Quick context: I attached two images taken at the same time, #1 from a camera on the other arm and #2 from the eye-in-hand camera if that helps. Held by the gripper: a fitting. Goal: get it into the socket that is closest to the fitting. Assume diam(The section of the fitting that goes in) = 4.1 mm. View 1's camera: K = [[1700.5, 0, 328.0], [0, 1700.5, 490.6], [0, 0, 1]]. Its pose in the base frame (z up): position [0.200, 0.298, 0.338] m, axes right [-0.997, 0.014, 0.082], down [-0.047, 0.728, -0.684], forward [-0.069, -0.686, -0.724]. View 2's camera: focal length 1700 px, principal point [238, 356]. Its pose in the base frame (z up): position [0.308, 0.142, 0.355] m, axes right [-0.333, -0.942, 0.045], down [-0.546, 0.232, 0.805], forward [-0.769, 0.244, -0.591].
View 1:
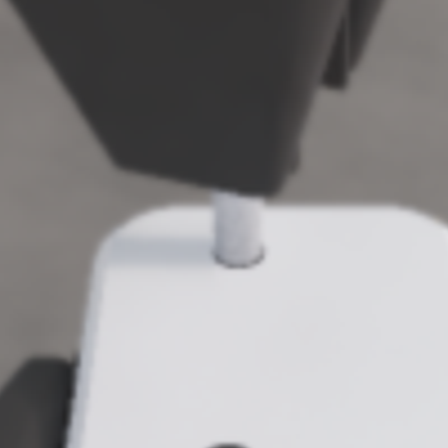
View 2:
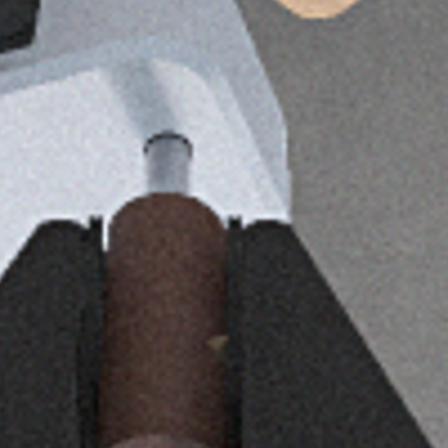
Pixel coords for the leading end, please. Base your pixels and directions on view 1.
[239, 250]
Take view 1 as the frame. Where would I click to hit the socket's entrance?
[239, 252]
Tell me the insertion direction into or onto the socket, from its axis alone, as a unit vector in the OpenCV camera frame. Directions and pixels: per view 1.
[0.00, 0.68, 0.73]
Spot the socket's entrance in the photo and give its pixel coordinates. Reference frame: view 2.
[168, 151]
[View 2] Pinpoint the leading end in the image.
[168, 152]
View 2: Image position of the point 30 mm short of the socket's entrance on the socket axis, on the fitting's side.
[162, 402]
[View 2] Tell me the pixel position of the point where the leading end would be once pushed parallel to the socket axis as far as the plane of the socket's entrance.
[168, 151]
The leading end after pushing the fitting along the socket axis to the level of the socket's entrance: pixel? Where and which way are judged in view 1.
[239, 252]
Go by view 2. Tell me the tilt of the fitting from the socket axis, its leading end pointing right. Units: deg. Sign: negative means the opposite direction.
0
